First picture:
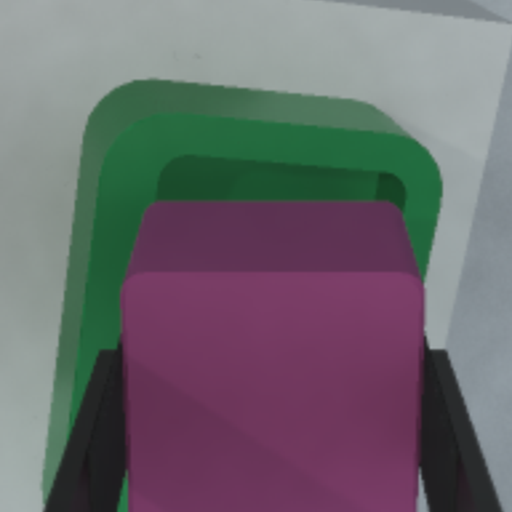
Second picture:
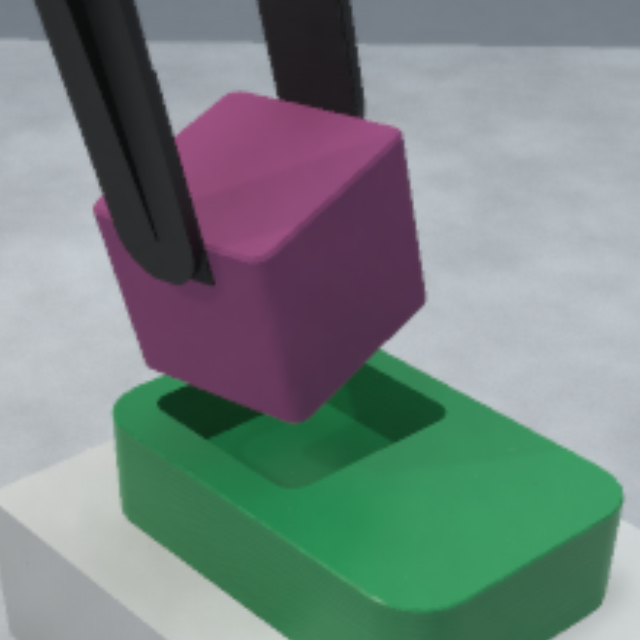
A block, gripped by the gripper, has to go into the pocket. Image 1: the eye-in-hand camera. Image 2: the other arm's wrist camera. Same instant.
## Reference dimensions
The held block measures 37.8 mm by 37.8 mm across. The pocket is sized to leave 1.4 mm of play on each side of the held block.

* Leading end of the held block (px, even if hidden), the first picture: x=273, y=321
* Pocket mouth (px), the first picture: x=269, y=284
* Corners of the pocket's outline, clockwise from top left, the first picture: x=162, y=152, x=411, y=174, x=364, y=402, x=128, y=393
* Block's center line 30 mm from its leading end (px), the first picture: x=273, y=406
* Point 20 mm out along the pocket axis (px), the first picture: x=301, y=335
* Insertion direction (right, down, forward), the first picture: [-0.24, -0.37, 0.90]
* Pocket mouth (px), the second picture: x=301, y=407
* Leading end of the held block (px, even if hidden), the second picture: x=285, y=333
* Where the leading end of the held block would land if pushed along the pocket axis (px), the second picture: x=285, y=412
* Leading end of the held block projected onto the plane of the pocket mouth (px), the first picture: x=248, y=280

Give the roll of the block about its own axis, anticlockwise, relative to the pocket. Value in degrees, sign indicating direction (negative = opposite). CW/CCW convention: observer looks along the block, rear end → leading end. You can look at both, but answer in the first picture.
9

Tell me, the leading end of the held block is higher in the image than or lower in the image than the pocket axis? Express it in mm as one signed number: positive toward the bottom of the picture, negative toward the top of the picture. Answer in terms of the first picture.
-1

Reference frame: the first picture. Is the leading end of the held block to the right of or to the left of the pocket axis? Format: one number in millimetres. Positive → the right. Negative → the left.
-3

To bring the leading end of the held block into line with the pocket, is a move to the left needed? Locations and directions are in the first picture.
No

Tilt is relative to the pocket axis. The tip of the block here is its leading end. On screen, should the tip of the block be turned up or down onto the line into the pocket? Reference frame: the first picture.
up

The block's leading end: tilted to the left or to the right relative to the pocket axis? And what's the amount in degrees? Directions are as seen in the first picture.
Right, 14°

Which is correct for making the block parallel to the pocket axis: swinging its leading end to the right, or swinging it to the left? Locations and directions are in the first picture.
Left
